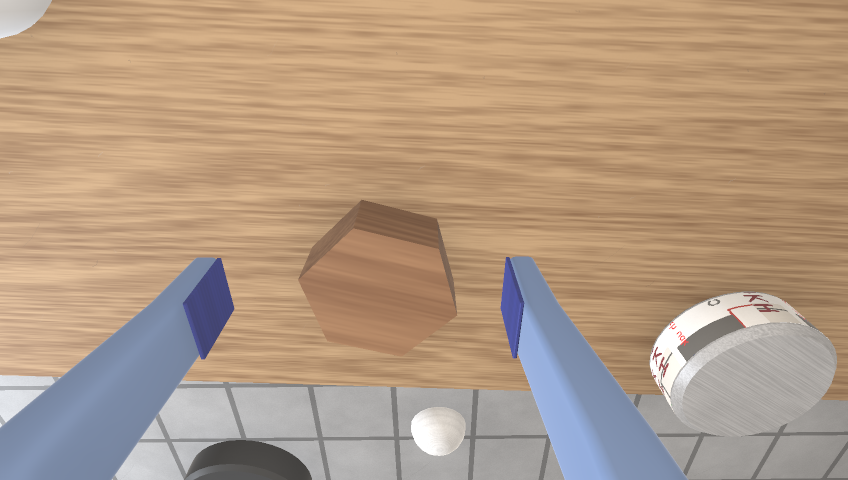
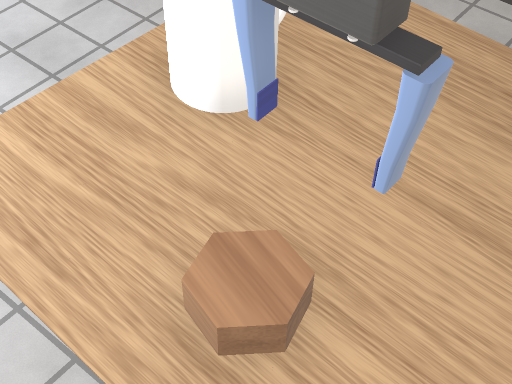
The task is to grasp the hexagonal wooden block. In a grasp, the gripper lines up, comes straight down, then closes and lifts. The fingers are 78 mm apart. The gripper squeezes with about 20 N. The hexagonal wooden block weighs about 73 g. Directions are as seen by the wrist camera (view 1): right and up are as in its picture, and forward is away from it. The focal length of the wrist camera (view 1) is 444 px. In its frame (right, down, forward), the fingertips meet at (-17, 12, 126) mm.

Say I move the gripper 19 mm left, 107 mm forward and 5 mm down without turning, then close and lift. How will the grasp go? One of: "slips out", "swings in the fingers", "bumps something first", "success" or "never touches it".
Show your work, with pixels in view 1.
Open fingertips: (281, 274) and (430, 273)
Their height above the table: 9 mm
Way in: a finger hits the hexagonal wooden block at (431, 283).
Answer: bumps something first
